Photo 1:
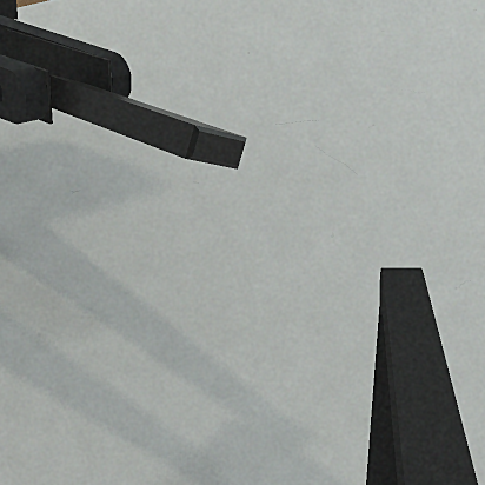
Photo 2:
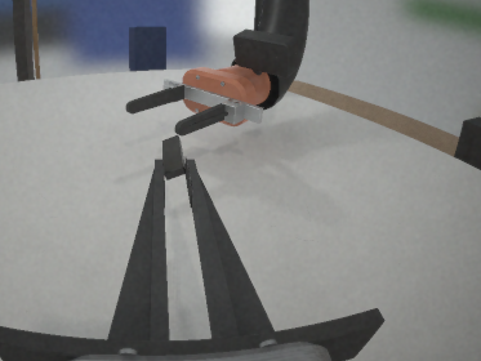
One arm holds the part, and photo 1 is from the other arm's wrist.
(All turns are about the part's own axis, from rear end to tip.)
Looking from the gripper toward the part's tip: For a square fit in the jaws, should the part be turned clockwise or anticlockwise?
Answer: clockwise

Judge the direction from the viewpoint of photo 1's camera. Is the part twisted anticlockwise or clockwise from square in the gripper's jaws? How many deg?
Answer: 22.1° clockwise
